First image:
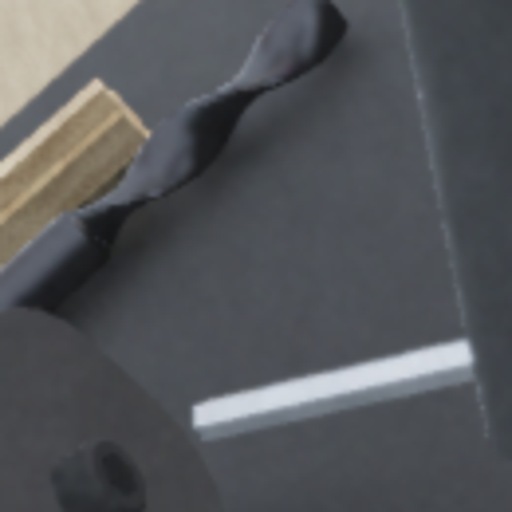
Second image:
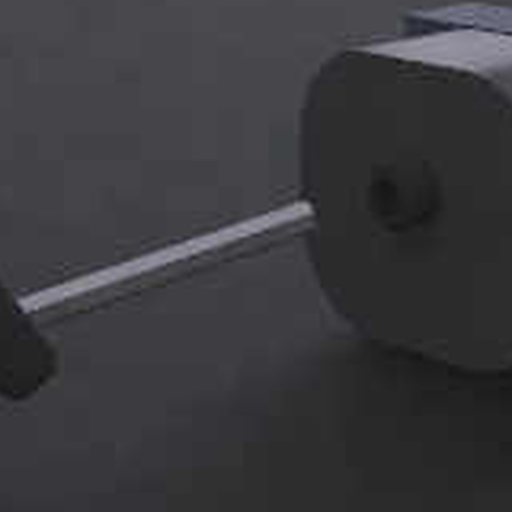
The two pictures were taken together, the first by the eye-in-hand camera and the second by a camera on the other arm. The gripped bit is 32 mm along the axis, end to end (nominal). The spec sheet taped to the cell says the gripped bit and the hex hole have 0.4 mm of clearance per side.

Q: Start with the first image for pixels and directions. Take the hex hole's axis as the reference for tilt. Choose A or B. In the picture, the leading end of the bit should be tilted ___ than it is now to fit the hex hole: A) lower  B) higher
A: A
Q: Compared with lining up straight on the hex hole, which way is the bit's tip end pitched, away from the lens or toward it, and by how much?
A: Away from the lens, 9°
